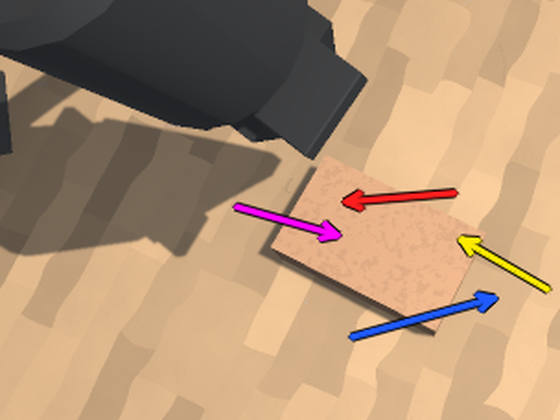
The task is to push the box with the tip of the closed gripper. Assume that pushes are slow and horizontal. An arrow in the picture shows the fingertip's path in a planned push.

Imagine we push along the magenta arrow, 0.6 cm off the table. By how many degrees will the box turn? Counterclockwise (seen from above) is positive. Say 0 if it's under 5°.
0
